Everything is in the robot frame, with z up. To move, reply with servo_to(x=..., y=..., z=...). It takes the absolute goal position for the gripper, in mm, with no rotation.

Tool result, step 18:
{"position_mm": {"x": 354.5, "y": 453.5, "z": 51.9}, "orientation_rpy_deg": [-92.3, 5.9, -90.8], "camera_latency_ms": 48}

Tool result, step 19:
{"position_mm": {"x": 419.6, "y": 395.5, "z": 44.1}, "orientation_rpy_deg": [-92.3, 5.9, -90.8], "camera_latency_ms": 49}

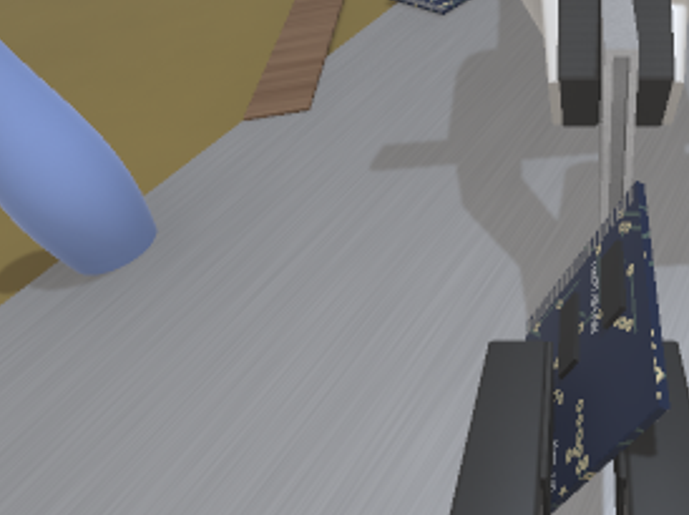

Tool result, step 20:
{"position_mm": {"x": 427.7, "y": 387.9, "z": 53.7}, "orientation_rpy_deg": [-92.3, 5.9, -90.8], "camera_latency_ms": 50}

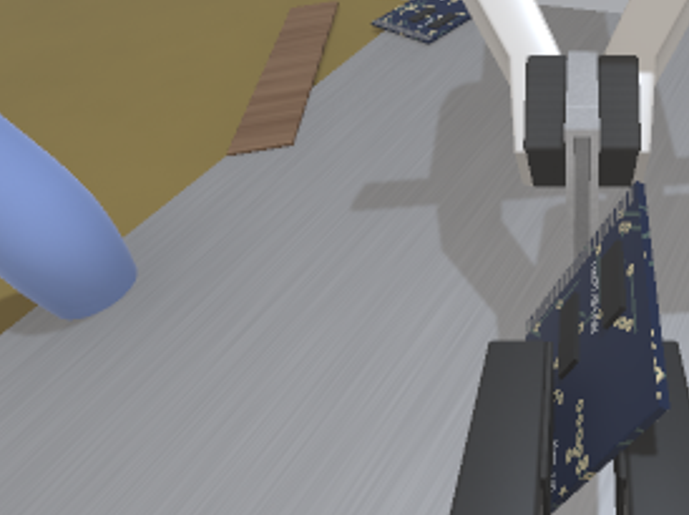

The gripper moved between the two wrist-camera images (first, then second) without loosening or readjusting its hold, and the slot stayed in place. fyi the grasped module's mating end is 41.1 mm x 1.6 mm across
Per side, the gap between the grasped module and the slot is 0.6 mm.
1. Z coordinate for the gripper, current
53.7 mm

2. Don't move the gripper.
servo_to(x=427.7, y=387.9, z=53.7)

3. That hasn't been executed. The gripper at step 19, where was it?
{"x": 419.6, "y": 395.5, "z": 44.1}
